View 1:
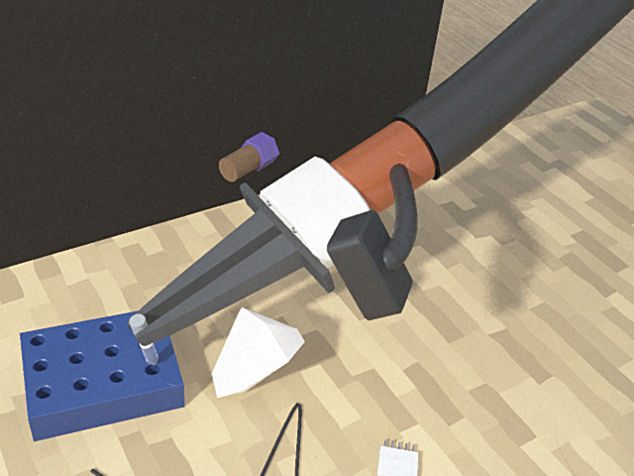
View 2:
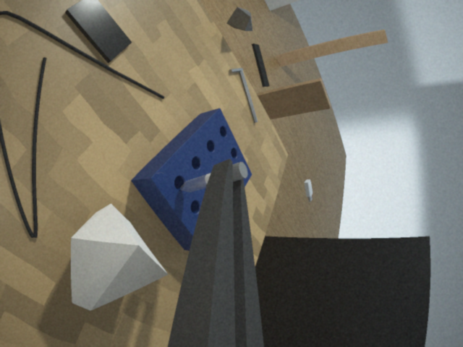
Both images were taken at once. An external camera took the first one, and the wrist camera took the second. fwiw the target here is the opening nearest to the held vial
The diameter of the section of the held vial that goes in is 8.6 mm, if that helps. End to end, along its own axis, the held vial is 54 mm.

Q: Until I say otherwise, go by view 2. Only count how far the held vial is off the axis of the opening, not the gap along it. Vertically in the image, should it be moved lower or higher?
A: Higher

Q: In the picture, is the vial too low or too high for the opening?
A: It's too low in the picture.

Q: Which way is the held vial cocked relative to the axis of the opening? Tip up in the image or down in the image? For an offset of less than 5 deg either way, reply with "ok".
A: Down

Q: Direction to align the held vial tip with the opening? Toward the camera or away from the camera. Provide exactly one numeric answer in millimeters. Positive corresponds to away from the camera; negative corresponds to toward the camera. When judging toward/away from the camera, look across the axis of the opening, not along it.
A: -1

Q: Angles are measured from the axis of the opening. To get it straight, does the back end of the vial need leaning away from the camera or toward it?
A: Toward the camera

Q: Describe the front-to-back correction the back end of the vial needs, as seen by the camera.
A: Leaning toward the camera
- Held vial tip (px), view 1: (154, 364)
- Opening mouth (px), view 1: (152, 368)
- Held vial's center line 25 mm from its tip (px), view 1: (146, 344)
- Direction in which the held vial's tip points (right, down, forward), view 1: [0.06, 0.67, 0.74]
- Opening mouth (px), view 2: (179, 183)
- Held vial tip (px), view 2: (181, 188)
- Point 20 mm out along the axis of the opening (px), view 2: (199, 181)
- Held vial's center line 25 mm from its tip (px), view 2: (207, 180)
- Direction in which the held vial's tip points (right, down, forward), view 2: [-0.84, 0.25, 0.49]
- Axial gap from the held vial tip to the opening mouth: 0 mm
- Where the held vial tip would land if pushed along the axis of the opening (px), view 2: (180, 188)
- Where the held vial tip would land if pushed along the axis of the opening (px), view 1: (154, 364)

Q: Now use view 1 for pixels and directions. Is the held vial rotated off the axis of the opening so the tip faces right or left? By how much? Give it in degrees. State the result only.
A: 10 deg right

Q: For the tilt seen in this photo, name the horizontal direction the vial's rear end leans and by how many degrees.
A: Left, 10°
